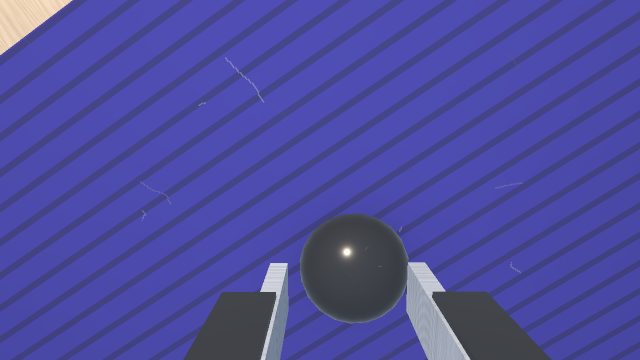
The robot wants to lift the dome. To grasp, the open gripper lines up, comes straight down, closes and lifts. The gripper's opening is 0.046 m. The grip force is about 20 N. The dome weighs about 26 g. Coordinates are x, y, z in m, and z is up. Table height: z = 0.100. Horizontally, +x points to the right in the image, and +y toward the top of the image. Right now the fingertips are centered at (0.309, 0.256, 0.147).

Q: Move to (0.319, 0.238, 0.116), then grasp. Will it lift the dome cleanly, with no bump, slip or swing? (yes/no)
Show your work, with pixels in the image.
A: Open fingertips: (315, 294) and (412, 294)
Their height above the table: 0.016 m
Way in: a finger hits the dome at (314, 277).
Answer: no

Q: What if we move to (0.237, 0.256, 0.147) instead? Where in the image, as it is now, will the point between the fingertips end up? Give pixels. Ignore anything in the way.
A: (163, 285)

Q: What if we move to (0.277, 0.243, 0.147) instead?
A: (266, 316)

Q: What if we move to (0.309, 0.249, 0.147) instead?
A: (347, 302)

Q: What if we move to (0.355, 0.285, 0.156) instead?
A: (479, 220)
